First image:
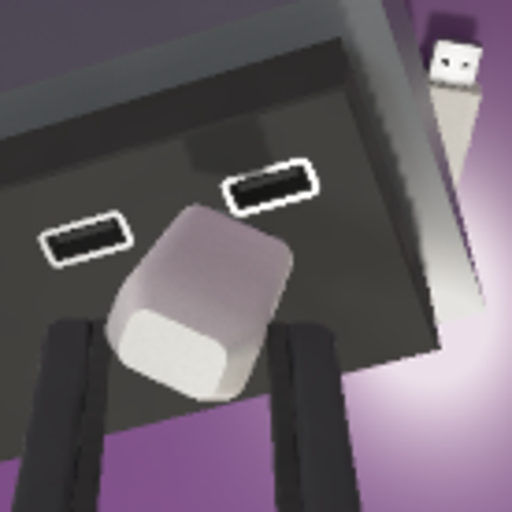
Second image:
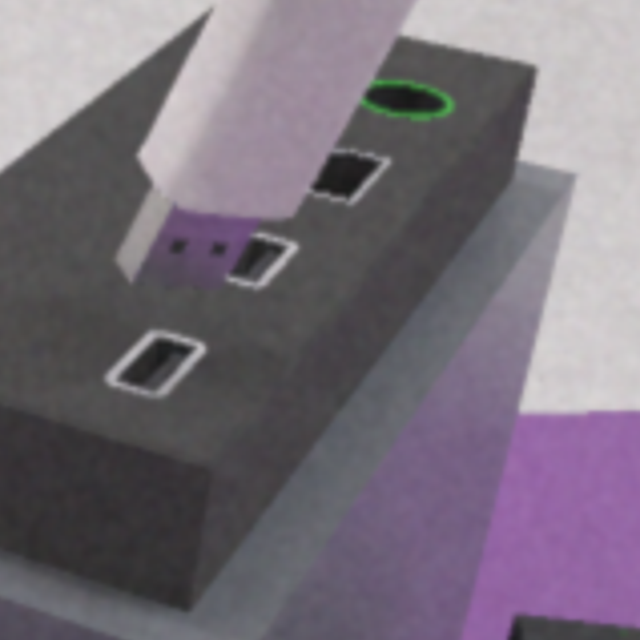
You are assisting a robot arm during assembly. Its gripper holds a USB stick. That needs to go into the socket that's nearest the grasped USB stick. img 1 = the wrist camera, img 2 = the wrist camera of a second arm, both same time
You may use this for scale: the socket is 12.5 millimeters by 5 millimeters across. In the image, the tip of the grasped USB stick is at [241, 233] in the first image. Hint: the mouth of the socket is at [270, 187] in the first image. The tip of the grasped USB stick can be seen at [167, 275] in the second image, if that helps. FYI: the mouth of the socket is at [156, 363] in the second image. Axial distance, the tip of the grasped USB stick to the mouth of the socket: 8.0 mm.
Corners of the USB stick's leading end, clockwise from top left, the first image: [210, 203], [284, 236], [272, 263], [199, 230]
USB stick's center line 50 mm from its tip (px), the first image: [176, 346]
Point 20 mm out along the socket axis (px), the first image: [269, 259]
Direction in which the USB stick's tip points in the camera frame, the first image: [0.18, -0.04, 0.98]
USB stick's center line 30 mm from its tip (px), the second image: [293, 43]
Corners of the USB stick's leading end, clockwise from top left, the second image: [113, 258], [203, 266], [220, 292], [130, 285]
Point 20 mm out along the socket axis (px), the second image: [180, 195]
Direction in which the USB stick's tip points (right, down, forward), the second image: [-0.34, 0.71, 0.62]
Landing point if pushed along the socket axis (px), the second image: [158, 340]
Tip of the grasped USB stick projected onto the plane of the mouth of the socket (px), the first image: [242, 205]

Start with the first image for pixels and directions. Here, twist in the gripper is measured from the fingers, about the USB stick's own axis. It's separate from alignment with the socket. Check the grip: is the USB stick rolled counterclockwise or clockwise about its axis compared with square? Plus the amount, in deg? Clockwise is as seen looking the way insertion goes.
Clockwise, 21 deg

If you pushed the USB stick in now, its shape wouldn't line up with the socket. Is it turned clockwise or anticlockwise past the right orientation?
It's turned clockwise past it.

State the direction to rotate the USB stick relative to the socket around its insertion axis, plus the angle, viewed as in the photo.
counterclockwise, 40°

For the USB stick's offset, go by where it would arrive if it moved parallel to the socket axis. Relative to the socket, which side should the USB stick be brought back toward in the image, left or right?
Right

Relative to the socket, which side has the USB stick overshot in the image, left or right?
Left

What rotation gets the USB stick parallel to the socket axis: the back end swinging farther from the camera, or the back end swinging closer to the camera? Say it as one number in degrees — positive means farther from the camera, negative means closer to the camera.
17

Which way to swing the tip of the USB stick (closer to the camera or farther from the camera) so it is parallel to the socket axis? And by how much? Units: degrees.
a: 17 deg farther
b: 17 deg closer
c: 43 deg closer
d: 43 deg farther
b

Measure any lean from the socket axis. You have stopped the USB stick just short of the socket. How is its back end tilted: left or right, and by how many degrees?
Left, 7°

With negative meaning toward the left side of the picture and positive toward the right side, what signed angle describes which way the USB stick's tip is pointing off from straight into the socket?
+7°

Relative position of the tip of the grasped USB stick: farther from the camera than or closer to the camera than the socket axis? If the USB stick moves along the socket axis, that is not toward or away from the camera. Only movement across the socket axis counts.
Farther

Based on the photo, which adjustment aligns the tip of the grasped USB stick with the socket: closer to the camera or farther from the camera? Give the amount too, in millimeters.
Closer, 3.5 mm
